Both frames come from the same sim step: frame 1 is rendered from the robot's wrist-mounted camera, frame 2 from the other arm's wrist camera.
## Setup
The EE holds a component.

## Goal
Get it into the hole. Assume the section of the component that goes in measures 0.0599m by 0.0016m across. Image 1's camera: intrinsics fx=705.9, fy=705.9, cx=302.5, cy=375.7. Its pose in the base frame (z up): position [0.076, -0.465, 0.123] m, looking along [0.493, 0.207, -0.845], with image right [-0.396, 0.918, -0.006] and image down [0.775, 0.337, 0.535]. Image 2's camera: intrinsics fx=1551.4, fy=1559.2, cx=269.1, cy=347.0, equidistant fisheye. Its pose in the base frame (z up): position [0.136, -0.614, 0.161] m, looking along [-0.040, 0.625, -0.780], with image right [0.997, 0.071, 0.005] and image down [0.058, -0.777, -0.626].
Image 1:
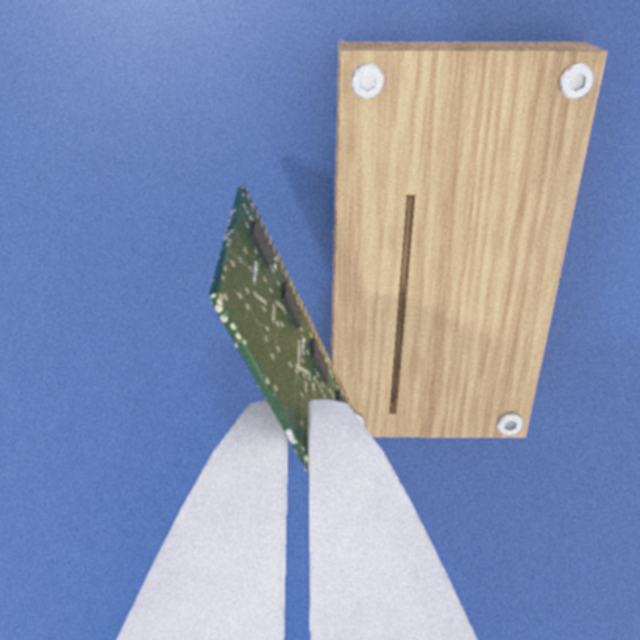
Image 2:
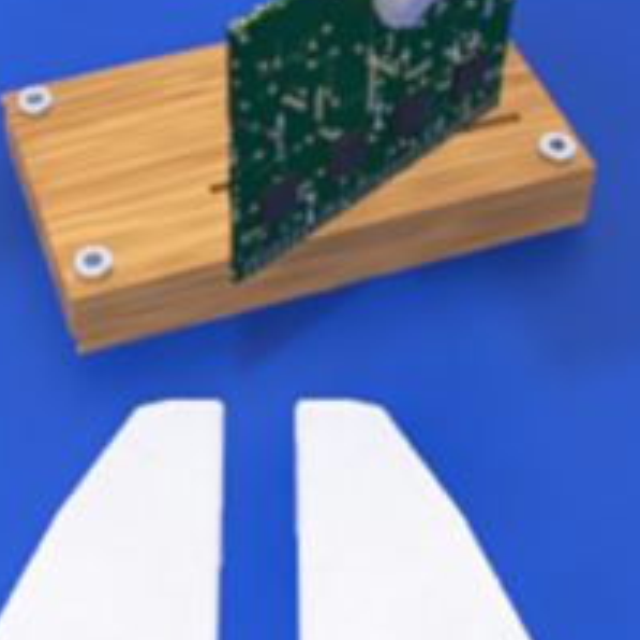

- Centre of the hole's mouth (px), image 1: (401, 314)
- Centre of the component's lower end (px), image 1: (301, 309)
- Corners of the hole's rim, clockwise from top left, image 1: (406, 196), (415, 196), (396, 412), (389, 412)
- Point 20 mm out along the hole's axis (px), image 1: (411, 355)
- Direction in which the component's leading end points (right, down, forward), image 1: [0.01, -0.54, 0.84]
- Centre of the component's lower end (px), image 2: (372, 188)
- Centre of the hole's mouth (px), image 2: (369, 151)
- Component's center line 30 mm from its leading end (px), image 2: (383, 44)
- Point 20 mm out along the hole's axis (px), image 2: (375, 67)
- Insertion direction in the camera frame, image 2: [-0.01, 0.63, 0.78]
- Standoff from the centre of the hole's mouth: 17.3 mm
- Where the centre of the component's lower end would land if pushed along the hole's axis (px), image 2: (367, 260)
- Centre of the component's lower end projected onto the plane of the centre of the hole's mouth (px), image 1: (302, 276)

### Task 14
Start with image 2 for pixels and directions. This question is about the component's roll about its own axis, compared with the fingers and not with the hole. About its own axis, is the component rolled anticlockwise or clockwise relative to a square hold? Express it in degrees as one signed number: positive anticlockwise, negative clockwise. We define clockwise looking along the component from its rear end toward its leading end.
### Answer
24

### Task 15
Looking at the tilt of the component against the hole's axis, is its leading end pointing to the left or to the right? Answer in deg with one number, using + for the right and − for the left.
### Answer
0

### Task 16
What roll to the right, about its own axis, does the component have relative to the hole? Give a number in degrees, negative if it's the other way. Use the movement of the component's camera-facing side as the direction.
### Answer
24

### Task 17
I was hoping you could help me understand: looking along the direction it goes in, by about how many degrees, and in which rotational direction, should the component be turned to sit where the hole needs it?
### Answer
24° clockwise

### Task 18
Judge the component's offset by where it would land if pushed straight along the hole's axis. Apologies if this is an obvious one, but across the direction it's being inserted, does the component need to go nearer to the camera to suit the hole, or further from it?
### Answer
further

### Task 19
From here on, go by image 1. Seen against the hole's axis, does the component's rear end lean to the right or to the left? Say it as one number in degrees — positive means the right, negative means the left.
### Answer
0
